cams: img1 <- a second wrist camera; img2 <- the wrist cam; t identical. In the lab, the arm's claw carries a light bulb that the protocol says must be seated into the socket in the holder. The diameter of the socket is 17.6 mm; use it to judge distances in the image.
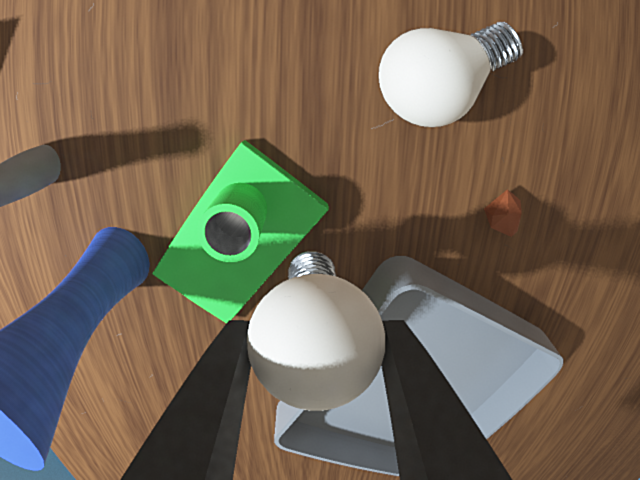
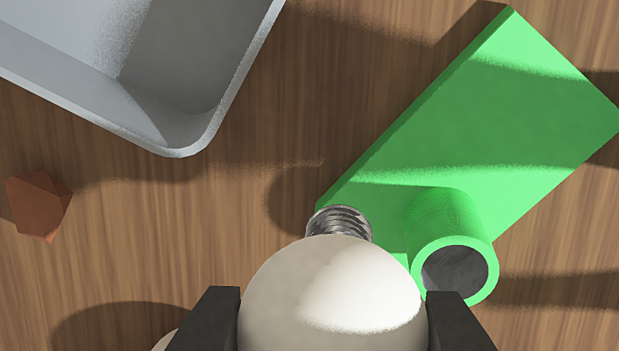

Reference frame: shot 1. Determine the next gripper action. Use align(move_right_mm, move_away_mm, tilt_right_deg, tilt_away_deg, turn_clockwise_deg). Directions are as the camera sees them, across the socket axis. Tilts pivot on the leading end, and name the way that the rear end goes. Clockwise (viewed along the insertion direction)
align(-32.7, -5.3, -2, -1, 0)
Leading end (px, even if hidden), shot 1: (311, 270)
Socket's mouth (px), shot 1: (227, 234)
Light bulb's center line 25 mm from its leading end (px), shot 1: (314, 312)
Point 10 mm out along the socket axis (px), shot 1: (221, 246)
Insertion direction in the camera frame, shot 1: [-0.01, -0.44, 0.90]
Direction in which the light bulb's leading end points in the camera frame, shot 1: [-0.04, -0.46, 0.89]
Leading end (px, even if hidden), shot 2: (339, 232)
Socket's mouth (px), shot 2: (454, 273)
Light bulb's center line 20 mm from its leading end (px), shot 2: (336, 276)
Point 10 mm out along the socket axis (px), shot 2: (460, 296)
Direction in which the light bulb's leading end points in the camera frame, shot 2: [0.08, -0.42, 0.90]
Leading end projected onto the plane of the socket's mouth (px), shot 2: (339, 225)
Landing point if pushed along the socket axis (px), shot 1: (311, 266)
